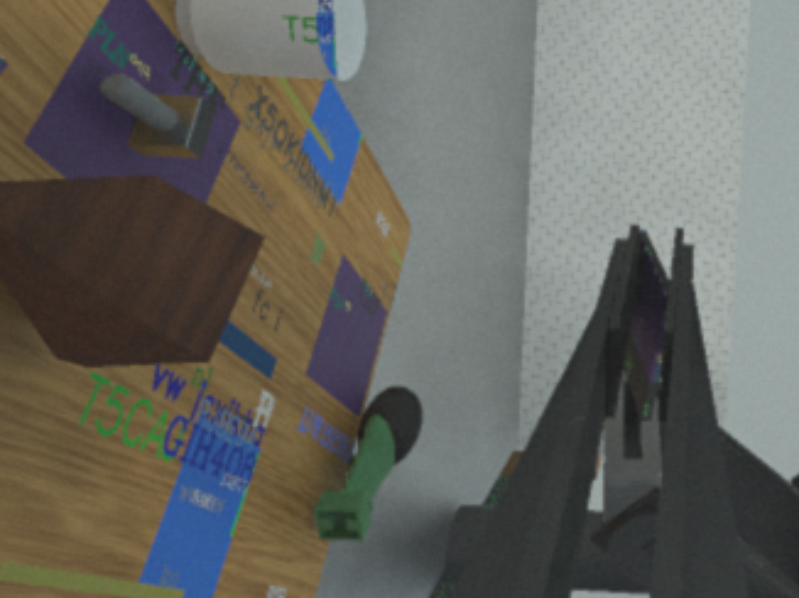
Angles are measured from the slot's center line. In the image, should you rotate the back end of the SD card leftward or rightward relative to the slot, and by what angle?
Leftward, 6°
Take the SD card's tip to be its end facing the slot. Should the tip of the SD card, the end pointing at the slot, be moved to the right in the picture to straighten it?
Yes
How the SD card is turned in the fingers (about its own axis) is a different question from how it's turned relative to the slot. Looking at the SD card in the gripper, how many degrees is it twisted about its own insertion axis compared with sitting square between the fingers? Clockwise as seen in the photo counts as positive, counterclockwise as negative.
-19°
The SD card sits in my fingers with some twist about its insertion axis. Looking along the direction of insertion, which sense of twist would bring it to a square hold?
Clockwise
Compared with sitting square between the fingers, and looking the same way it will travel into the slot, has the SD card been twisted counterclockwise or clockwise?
counterclockwise
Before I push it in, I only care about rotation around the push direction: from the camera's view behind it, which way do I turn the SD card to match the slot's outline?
Clockwise
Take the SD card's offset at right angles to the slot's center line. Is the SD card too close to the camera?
Yes.
